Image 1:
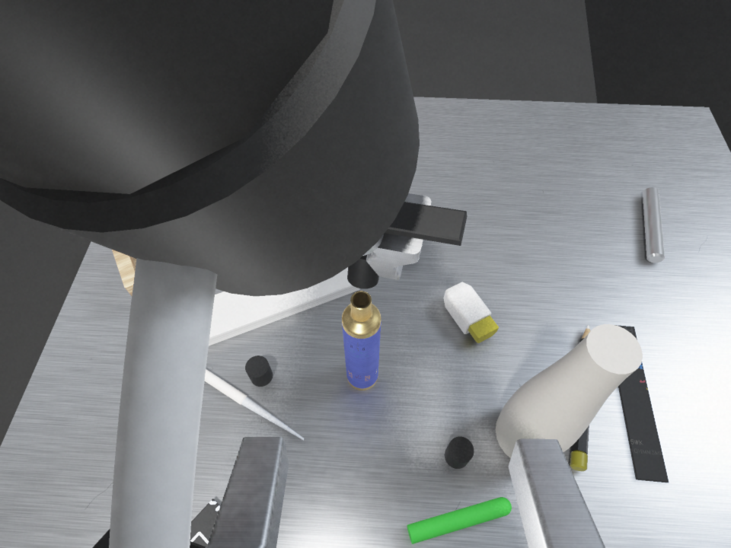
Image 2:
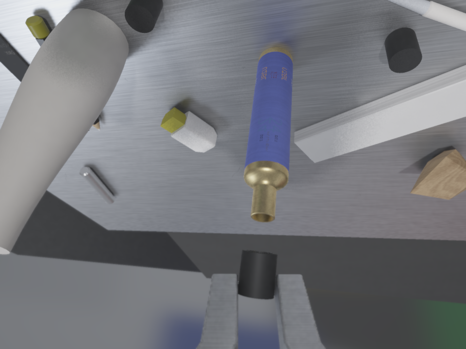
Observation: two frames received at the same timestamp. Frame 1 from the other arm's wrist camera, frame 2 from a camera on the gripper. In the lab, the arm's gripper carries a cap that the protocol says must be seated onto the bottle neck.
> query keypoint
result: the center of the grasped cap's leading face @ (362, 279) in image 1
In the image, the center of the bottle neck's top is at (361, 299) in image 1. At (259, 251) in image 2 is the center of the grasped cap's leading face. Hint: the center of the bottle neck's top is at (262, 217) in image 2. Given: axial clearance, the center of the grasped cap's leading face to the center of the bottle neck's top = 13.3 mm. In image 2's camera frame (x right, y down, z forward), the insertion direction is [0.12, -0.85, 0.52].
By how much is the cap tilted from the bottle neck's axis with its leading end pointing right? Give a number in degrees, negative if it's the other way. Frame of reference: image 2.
1
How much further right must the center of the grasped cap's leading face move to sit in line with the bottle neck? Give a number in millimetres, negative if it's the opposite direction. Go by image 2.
0.0
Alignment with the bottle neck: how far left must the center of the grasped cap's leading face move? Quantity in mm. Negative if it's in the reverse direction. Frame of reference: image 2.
0.0
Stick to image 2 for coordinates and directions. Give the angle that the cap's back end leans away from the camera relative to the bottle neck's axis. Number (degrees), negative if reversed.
19
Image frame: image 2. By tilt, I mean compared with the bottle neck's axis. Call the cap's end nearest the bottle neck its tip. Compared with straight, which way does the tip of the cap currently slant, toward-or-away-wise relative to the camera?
Toward the camera
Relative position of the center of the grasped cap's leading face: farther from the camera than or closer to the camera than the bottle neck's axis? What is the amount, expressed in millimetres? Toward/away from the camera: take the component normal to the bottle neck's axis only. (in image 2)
Farther, 3.4 mm
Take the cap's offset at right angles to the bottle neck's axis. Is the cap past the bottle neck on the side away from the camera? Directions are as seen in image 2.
Yes
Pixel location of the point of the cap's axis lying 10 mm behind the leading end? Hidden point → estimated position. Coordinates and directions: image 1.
(364, 261)
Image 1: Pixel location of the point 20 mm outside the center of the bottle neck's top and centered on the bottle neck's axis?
(360, 277)
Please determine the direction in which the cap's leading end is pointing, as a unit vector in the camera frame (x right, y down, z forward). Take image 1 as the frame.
[-0.10, 0.77, 0.63]
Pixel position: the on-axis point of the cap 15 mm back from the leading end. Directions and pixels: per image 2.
(255, 291)
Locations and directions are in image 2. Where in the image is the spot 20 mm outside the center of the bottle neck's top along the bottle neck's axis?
(258, 266)
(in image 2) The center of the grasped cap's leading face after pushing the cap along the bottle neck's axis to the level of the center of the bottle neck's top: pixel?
(262, 221)
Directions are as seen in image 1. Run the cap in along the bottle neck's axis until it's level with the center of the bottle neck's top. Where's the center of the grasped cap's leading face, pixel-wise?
(363, 293)
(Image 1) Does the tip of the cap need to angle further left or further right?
Further right
